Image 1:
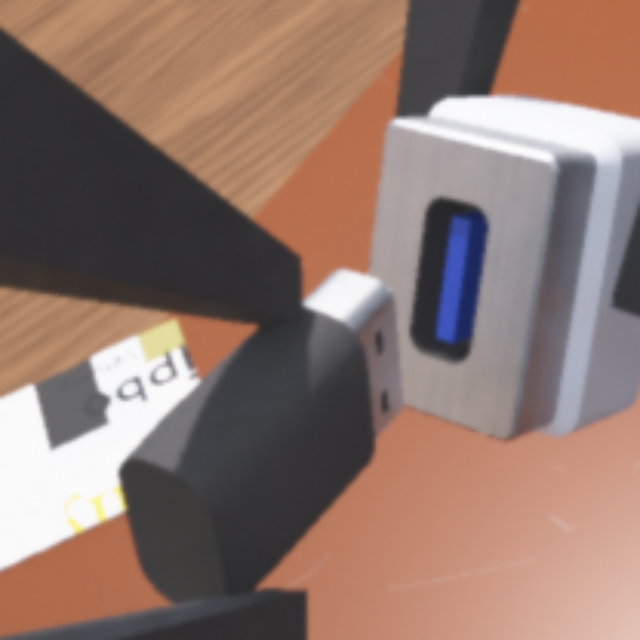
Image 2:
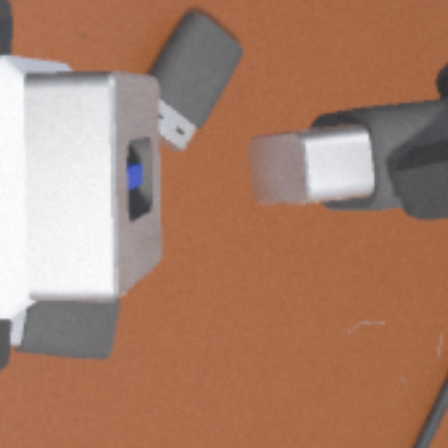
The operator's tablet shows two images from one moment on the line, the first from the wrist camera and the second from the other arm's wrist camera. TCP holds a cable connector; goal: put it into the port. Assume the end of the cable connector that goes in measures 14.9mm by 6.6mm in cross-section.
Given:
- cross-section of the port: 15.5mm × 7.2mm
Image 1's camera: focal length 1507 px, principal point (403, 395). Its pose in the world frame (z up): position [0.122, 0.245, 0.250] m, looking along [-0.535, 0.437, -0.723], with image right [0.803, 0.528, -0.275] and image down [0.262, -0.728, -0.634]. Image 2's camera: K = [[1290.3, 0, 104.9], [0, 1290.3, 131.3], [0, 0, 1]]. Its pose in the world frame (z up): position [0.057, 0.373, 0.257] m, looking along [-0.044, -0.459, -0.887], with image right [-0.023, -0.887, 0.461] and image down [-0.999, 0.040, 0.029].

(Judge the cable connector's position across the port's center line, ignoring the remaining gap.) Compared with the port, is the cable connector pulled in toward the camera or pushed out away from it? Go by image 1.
Pushed out
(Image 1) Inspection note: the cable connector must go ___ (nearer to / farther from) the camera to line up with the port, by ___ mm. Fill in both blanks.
Nearer to, 1.3 mm
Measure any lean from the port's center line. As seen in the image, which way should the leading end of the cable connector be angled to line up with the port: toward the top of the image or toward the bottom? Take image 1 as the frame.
bottom
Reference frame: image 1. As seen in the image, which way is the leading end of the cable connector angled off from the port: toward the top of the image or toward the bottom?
top
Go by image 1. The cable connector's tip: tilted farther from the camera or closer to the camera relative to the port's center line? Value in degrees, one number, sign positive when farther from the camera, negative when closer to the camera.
-7
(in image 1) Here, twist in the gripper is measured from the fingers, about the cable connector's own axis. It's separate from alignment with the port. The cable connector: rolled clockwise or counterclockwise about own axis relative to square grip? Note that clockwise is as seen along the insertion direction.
clockwise
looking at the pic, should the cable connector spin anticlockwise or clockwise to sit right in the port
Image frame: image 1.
anticlockwise
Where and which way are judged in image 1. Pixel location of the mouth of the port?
(448, 281)
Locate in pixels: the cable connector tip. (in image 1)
(369, 342)
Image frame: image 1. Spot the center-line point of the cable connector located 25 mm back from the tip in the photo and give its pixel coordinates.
(196, 518)
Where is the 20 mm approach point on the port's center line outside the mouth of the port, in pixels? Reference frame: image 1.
(312, 312)
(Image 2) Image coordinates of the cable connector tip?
(275, 169)
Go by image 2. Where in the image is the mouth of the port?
(140, 177)
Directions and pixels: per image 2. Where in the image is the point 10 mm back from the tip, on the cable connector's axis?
(374, 157)
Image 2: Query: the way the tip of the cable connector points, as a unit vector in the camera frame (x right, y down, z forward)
[-0.97, 0.10, -0.23]
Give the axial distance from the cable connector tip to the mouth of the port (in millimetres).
12.1 mm
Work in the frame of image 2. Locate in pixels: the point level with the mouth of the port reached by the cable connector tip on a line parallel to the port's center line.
(146, 170)
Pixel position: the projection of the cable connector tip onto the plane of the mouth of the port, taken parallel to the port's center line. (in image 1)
(446, 321)
